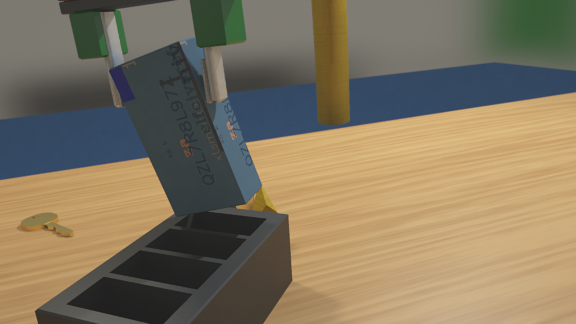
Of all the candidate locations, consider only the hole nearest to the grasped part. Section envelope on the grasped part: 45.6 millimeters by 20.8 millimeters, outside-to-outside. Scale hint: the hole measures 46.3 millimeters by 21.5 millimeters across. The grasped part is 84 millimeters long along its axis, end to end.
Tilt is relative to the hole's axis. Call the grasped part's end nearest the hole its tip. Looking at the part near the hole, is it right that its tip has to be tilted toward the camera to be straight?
No
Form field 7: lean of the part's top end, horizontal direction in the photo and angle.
Left, 16°
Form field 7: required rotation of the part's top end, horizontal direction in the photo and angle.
Right, 16°
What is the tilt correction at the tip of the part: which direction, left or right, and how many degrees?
Left, 16°
